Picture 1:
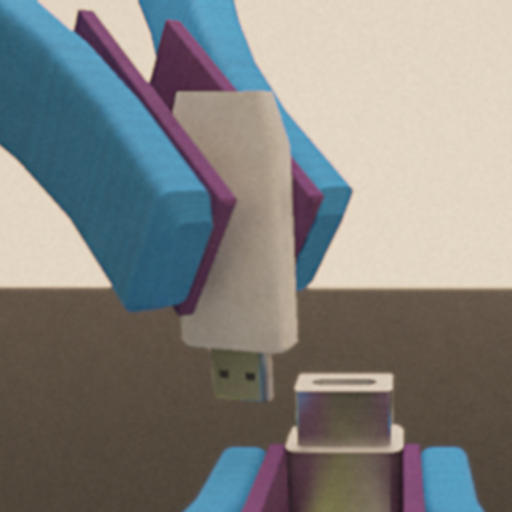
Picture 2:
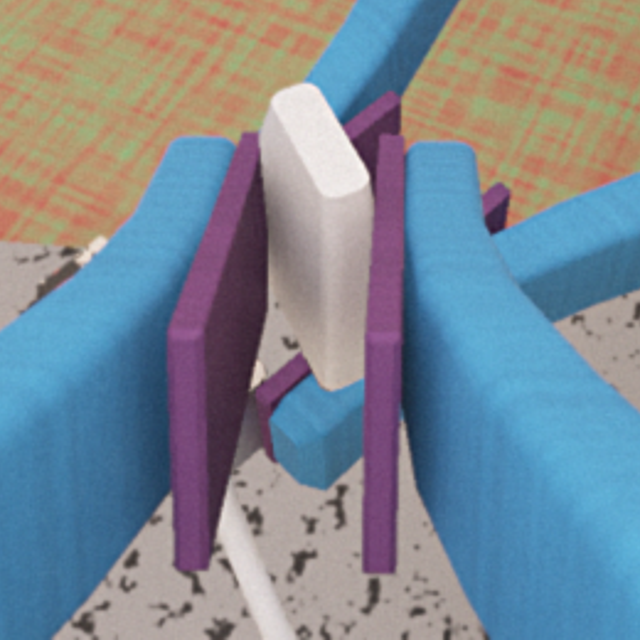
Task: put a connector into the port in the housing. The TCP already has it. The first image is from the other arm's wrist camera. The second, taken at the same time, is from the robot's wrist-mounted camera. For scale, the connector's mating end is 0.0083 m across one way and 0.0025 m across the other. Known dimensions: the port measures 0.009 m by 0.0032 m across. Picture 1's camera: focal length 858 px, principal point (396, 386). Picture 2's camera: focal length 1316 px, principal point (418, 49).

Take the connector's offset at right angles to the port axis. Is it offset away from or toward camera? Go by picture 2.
Toward
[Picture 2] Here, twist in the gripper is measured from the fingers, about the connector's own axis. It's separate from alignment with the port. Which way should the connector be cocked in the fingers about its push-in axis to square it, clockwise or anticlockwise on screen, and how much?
clockwise, 28°
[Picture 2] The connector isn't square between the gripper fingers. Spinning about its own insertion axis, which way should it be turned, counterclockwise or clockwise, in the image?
clockwise
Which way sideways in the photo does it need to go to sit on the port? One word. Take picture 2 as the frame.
left
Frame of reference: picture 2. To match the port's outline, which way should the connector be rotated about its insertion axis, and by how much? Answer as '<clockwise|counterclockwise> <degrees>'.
counterclockwise 17
